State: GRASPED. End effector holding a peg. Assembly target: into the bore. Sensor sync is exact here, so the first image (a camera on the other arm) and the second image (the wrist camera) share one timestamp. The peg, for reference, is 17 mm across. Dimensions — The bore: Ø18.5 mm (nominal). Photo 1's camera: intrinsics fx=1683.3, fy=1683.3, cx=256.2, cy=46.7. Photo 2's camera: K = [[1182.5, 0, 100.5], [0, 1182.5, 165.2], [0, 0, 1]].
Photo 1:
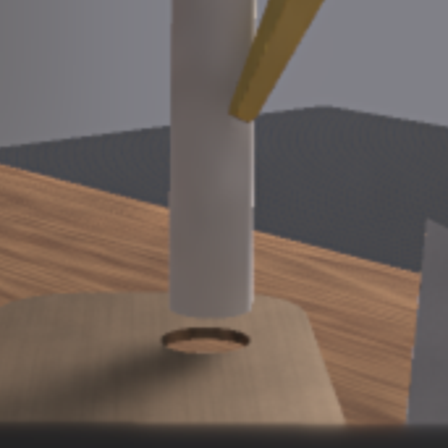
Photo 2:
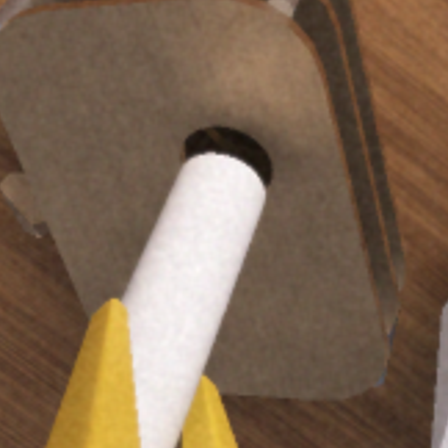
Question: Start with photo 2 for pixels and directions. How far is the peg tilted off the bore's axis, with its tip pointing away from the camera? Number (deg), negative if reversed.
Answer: 0
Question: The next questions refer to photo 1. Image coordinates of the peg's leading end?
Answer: (210, 306)
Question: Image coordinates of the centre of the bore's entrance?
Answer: (205, 339)
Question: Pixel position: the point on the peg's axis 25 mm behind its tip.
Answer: (211, 186)
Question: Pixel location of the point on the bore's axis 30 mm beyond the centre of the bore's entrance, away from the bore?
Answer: (207, 195)
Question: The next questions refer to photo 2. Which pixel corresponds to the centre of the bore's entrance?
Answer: (226, 164)
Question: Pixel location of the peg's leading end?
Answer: (221, 189)
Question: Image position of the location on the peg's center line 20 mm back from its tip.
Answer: (191, 262)
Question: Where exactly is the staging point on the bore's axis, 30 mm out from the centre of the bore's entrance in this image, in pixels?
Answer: (181, 272)
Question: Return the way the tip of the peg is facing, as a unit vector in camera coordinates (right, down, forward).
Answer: [0.34, -0.63, 0.70]
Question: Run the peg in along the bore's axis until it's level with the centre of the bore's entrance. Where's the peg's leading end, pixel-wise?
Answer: (230, 165)
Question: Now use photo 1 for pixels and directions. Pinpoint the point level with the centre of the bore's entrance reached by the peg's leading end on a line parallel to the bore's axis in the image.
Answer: (210, 340)
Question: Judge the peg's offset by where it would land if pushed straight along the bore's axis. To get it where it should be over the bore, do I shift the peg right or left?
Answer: left
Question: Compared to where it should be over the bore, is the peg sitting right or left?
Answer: right
